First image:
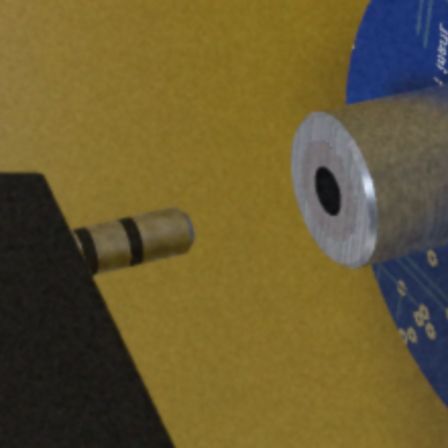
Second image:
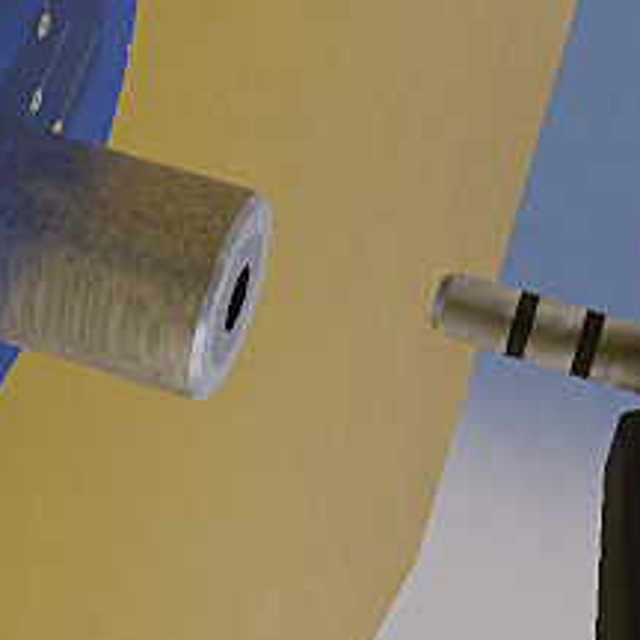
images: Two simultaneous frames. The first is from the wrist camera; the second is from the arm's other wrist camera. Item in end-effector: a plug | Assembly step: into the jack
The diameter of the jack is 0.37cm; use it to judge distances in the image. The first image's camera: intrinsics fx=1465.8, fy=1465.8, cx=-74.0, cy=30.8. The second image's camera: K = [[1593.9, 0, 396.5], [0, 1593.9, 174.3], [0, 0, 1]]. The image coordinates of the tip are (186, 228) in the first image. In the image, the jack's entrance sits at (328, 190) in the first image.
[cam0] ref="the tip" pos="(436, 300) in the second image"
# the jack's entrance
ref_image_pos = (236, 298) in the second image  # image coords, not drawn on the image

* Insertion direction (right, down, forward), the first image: [0.96, -0.18, 0.23]
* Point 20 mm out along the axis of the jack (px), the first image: (72, 250)
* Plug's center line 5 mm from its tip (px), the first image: (123, 243)
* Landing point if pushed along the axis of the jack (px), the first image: (311, 199)
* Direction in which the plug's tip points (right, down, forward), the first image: [0.96, -0.18, 0.23]
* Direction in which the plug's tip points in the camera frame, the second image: [-0.95, -0.27, 0.12]
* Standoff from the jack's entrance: 1.02 cm
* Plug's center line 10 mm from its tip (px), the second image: (620, 354)
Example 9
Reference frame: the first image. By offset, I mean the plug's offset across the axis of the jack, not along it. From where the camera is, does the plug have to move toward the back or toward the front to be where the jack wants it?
front
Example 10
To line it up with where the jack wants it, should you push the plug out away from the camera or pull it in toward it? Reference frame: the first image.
Pull in
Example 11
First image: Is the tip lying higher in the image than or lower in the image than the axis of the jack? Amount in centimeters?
0.03 cm lower
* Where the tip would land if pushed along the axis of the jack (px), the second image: (255, 246)
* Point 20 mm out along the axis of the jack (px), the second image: (602, 408)
